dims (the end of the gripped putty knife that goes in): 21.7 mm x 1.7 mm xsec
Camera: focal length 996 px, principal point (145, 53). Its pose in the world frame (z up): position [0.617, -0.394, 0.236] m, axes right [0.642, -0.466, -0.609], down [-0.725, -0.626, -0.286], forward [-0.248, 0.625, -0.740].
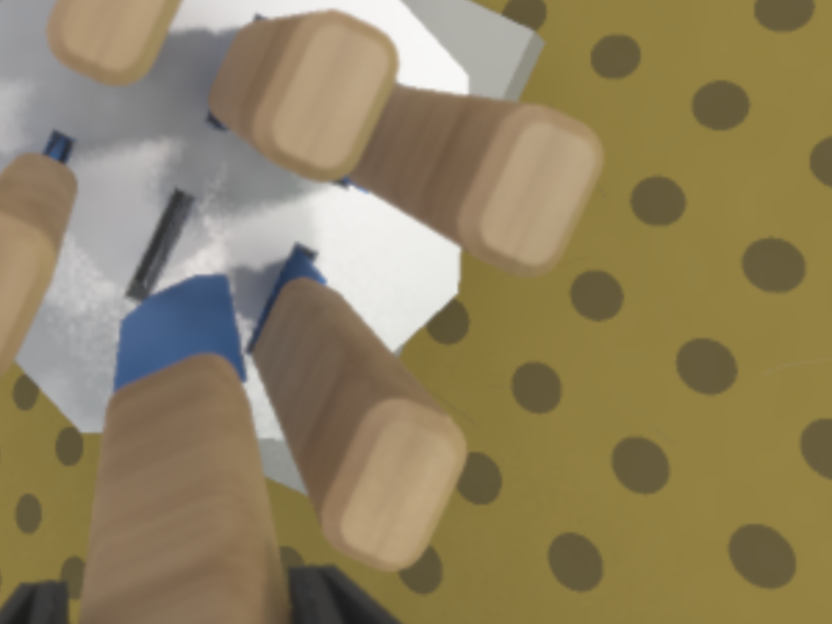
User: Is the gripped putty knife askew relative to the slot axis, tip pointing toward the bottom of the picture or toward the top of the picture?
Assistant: up
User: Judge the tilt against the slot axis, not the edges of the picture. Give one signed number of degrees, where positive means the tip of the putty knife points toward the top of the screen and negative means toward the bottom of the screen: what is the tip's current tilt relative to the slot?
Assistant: 6
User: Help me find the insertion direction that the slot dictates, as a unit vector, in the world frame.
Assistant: [-0.26, 0.64, -0.72]
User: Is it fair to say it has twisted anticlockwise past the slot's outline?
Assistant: No
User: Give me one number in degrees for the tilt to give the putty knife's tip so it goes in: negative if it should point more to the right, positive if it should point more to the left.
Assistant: +3°
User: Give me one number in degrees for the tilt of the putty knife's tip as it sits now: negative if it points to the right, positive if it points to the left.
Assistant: -3°
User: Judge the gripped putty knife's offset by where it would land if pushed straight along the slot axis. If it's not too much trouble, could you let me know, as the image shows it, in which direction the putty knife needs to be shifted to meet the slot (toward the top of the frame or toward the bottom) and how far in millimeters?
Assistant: Toward the top of the frame, 6.0 mm
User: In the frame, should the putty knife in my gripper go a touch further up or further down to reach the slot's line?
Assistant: up
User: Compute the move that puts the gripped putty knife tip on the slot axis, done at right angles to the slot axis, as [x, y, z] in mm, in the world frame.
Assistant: [2.8, 4.8, 3.2]
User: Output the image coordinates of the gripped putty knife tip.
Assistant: (174, 286)
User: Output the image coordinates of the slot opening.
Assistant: (160, 247)
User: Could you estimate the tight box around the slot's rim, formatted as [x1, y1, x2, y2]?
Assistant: [126, 189, 195, 304]
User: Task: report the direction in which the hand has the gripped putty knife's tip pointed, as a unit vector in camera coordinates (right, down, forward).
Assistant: [0.02, -0.11, 0.99]
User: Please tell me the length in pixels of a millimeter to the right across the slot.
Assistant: 4.9
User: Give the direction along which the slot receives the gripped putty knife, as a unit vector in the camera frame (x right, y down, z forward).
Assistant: [-0.03, -0.01, 1.00]
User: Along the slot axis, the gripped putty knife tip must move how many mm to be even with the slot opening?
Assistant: Hard to tell when looking along the axis: about 0 to 18 mm. A side view would settle it.
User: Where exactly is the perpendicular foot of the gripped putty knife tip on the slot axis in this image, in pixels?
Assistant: (162, 256)
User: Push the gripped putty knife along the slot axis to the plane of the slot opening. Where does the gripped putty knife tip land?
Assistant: (172, 276)
